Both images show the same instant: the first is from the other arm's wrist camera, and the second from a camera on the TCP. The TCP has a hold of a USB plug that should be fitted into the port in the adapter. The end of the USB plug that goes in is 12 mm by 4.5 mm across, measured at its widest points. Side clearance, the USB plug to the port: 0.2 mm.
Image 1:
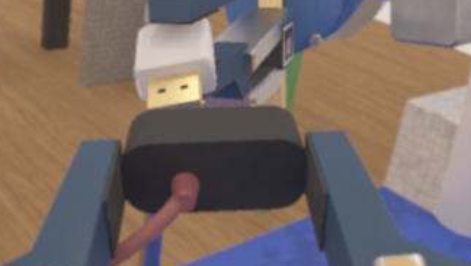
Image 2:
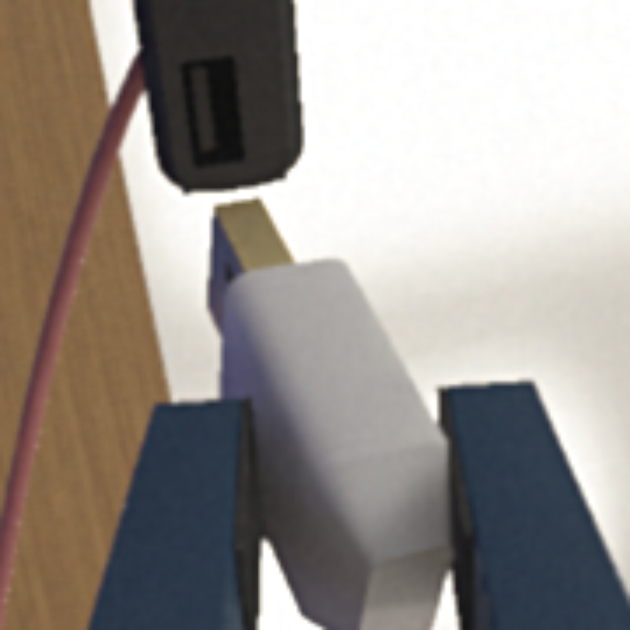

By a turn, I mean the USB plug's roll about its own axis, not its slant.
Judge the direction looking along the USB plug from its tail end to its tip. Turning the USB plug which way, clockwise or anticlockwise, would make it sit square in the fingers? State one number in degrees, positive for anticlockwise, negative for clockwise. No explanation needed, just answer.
9
